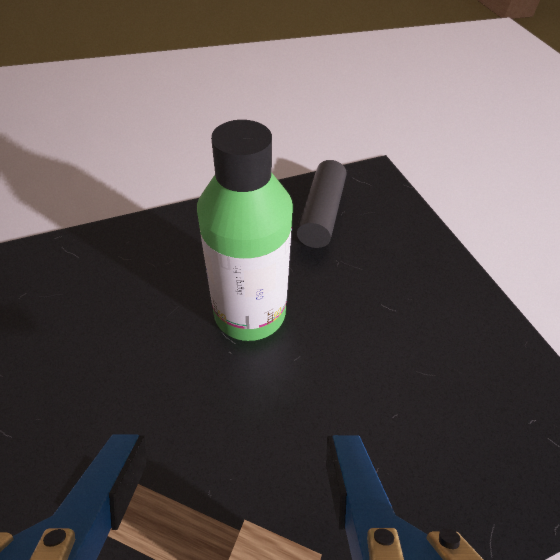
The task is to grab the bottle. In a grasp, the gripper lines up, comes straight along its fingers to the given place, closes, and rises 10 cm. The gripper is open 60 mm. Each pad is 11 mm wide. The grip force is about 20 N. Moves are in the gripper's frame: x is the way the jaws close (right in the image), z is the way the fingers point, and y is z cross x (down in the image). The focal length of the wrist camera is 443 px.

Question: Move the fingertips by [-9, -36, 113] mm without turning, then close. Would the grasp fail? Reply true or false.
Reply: true

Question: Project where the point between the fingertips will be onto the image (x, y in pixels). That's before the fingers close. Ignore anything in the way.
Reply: [234, 277]

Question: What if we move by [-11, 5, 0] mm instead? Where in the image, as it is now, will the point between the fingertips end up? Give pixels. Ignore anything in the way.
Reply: [202, 462]

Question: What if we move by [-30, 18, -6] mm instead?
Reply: [142, 509]

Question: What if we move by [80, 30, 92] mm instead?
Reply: [393, 403]

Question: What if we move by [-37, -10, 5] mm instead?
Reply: [127, 414]
